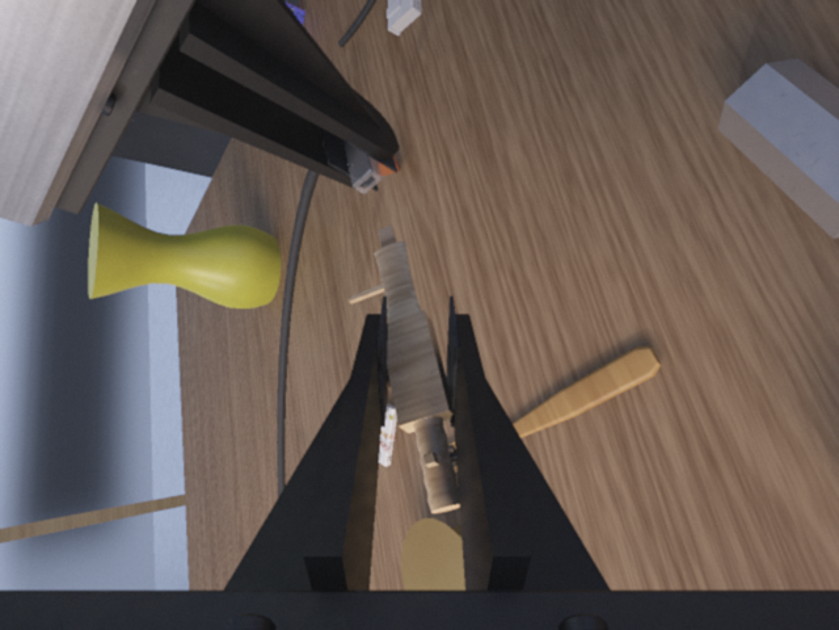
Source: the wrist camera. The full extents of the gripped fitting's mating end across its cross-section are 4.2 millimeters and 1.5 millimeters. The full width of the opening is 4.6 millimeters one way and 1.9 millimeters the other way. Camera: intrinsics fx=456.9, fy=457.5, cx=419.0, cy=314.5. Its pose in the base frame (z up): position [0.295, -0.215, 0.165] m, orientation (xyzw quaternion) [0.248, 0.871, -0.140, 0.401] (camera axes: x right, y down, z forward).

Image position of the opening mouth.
[367, 182]
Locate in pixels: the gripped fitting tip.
[385, 229]
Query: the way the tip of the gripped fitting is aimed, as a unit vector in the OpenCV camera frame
[-0.20, -0.83, 0.52]
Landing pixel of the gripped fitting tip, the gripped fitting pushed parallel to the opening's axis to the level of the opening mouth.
[379, 201]
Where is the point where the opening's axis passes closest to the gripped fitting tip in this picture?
[374, 211]
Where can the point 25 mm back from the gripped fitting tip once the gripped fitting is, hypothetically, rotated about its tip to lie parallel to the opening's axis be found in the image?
[402, 301]
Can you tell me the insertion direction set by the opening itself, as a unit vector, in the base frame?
[0.00, -0.99, -0.14]
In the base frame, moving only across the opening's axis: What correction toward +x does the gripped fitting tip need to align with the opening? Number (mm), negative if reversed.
-4.6
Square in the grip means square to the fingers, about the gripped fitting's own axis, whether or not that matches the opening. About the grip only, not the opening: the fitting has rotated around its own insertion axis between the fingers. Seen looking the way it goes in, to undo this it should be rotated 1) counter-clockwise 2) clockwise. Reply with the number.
2
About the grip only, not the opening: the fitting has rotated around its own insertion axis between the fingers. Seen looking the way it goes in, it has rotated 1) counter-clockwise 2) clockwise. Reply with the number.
1
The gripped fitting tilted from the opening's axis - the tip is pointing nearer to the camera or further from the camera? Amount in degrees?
1 deg nearer
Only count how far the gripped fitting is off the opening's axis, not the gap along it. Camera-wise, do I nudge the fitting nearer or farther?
nearer
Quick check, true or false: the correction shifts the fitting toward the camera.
True
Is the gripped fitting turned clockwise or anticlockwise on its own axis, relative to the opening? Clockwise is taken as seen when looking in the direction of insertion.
clockwise
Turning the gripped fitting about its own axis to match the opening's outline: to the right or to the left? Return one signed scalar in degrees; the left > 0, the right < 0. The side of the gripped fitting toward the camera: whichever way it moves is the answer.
20
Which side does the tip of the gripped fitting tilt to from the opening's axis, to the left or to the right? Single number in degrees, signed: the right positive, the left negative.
1
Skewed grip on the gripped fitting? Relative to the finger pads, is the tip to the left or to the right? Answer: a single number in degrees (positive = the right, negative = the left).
-12
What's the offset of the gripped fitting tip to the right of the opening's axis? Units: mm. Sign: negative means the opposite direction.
2.0
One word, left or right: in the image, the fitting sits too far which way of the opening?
right
